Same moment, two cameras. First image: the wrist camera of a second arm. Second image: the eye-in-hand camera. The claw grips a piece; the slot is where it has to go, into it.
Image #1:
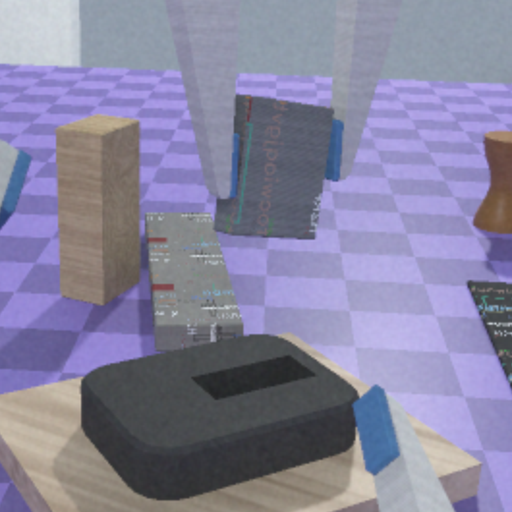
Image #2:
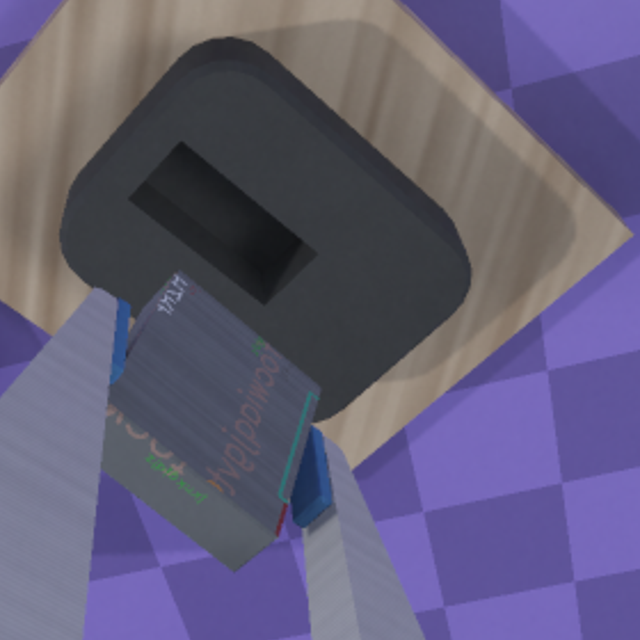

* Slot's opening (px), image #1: (254, 376)
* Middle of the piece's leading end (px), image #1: (264, 235)
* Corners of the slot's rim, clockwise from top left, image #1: (190, 377), (289, 354), (317, 375), (215, 400)
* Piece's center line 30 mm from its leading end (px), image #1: (280, 117)
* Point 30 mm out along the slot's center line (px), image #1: (259, 274)
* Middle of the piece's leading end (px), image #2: (233, 346)
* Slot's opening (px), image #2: (224, 226)
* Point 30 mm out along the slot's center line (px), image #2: (227, 313)
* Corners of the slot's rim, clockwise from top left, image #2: (180, 140), (319, 253), (264, 306), (127, 199)
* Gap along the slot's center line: 4.1 cm
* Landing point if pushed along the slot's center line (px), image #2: (227, 221)
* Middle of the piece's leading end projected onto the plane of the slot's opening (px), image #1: (257, 377)
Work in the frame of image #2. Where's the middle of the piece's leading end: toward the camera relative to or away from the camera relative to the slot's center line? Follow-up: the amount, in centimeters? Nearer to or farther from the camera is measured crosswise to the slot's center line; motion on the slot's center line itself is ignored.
Toward, 0.1 cm
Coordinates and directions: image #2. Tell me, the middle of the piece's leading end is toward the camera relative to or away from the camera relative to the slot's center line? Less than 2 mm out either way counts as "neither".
neither
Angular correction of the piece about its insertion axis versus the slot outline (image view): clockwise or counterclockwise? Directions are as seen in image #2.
clockwise
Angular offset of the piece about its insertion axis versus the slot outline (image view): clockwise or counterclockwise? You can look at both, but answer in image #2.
counterclockwise
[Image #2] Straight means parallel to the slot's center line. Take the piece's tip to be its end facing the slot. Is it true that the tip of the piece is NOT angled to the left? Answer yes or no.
yes
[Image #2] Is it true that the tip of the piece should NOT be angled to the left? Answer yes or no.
no
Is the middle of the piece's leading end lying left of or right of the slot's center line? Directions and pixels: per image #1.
Right
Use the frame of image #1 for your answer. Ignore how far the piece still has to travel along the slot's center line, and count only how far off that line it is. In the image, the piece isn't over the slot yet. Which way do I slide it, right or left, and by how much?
Left, 1 mm
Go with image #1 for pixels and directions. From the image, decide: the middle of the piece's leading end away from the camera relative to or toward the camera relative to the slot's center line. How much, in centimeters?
Toward, 0.1 cm
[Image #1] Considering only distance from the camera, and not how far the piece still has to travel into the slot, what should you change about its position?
Move it farther from the camera
